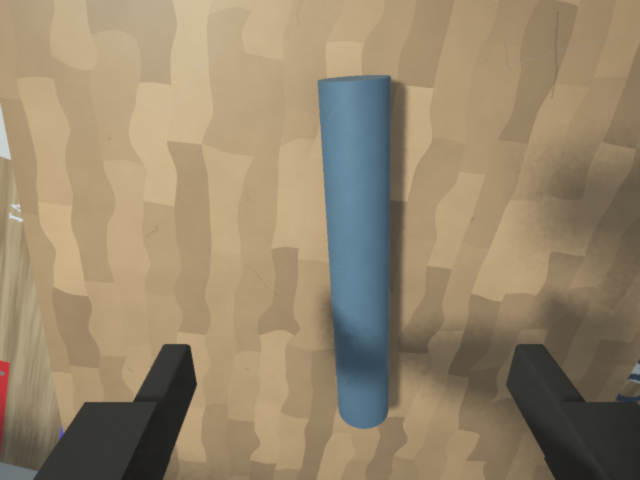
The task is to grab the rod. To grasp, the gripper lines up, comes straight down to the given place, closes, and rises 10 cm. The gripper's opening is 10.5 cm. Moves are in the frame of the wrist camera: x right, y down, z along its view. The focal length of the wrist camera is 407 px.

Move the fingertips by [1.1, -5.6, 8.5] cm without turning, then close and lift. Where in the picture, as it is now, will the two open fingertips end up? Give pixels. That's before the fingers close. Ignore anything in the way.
[262, 213] and [455, 212]

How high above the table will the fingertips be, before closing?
0.7 cm

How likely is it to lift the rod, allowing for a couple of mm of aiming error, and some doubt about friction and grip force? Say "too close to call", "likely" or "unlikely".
likely
